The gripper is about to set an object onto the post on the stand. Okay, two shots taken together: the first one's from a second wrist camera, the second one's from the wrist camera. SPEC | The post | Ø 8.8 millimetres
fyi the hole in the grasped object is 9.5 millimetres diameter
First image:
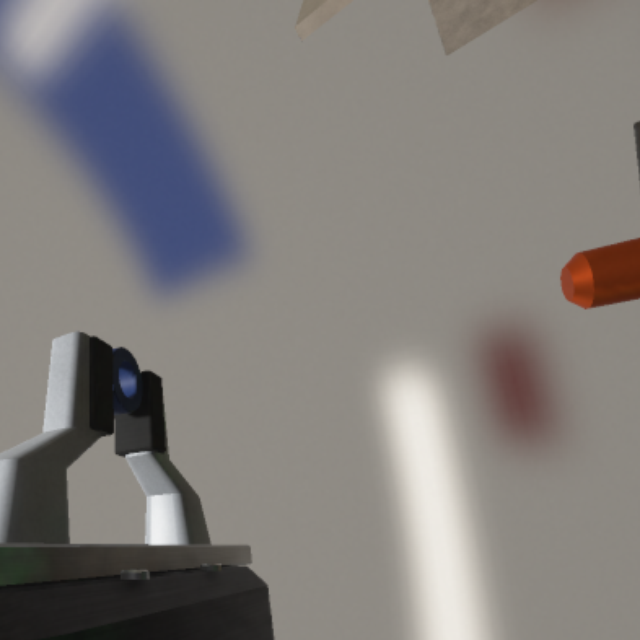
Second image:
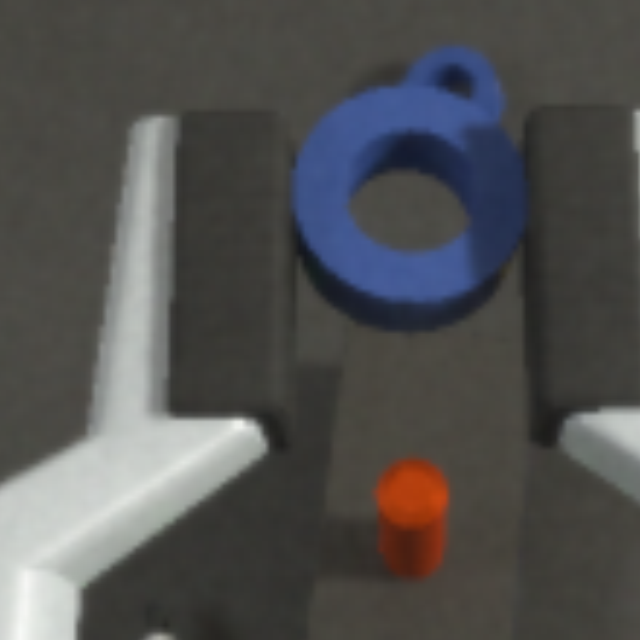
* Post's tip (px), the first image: [567, 284]
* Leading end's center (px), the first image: [128, 379]
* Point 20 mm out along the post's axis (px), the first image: [415, 317]
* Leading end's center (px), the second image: [405, 229]
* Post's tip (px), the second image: [411, 489]
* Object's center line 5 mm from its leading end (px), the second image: [409, 202]
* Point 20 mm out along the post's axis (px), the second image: [411, 446]
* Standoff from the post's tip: 81.2 mm
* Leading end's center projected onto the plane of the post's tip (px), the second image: [410, 489]
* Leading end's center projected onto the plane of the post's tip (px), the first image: [566, 285]
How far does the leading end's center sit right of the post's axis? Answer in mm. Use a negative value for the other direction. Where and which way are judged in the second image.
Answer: -0.1
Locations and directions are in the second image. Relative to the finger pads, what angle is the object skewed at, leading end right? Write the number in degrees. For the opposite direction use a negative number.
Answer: -4
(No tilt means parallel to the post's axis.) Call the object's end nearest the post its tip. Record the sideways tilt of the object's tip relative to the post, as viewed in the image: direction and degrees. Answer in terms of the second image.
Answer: Left, 4°
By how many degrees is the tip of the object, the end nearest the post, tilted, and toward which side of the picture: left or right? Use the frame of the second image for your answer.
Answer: 4° to the left
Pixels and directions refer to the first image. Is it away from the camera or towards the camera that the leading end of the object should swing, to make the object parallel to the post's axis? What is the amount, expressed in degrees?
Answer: Towards, 4°
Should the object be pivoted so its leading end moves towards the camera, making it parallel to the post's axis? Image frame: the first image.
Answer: Yes
